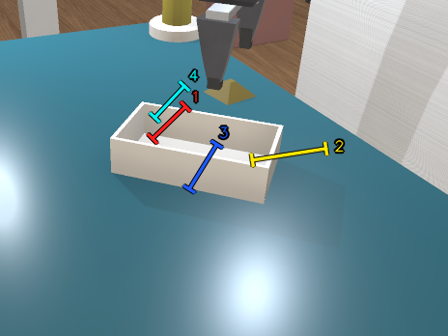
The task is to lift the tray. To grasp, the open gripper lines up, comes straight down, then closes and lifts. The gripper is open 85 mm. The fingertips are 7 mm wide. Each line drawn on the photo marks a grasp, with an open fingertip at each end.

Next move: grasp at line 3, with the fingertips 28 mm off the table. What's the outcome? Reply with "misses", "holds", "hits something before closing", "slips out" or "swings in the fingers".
holds
